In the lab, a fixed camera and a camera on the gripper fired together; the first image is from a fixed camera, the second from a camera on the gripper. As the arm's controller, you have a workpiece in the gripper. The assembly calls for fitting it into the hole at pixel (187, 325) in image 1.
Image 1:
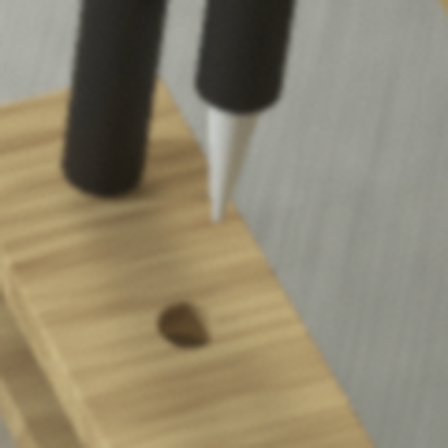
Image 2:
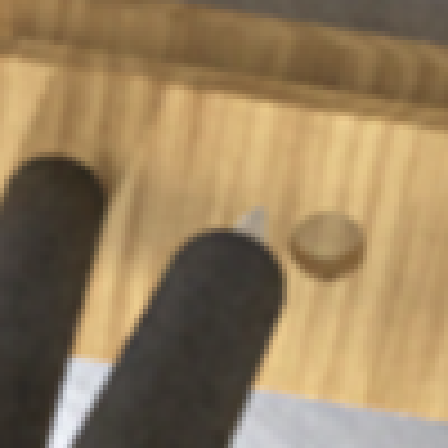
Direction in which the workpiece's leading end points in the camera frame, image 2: [0.22, -0.41, 0.88]
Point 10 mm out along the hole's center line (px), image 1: (196, 273)
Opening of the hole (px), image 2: (328, 246)
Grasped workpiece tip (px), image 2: (260, 213)
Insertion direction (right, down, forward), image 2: [0.10, -0.49, 0.87]
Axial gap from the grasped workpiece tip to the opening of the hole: 9.8 mm
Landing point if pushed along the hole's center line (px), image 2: (263, 175)
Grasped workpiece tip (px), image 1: (218, 219)

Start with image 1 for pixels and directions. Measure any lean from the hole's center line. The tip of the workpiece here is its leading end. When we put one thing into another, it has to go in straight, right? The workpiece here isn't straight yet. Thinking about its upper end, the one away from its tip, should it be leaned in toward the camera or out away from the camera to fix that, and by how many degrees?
In toward the camera, 8 degrees.

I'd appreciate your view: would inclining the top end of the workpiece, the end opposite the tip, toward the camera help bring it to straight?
Yes
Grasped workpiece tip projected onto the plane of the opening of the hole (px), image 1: (209, 270)
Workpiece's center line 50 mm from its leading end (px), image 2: (166, 416)
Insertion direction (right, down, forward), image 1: [-0.03, 0.60, 0.80]

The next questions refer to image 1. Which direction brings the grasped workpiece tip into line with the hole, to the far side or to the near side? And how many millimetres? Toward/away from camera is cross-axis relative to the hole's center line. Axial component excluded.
Near side, 10.2 mm
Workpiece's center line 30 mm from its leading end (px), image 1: (246, 30)
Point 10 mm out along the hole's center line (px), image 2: (327, 287)
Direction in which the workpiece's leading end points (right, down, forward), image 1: [-0.05, 0.70, 0.71]
